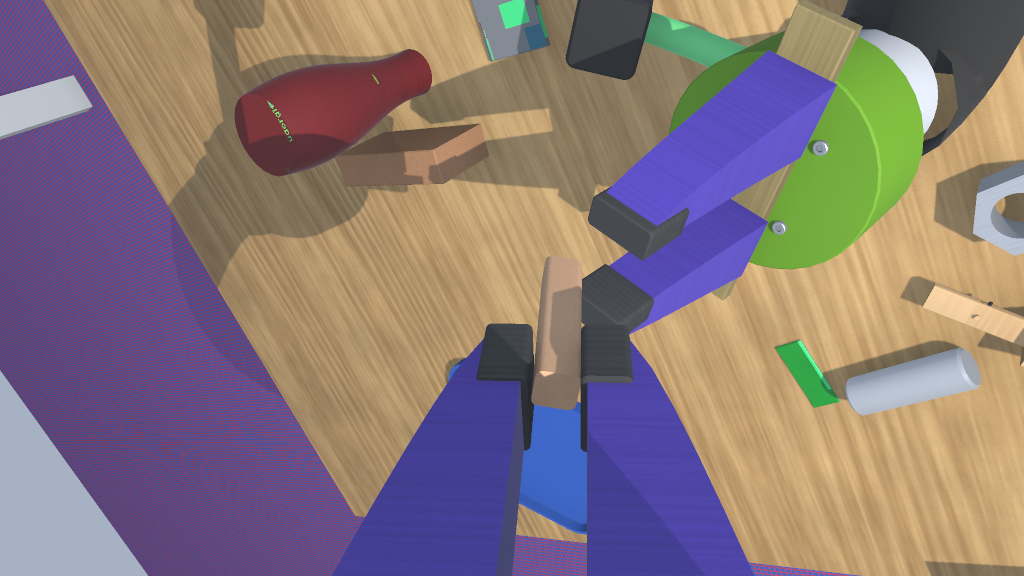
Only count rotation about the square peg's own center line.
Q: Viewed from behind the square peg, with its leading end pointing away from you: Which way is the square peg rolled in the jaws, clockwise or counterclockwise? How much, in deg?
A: clockwise, 10.1 degrees
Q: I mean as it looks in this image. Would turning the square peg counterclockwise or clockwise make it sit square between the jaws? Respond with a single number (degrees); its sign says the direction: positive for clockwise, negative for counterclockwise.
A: -10.1
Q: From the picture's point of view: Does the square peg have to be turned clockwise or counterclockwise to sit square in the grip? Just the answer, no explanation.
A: counterclockwise
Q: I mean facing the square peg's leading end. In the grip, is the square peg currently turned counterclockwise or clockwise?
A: counterclockwise
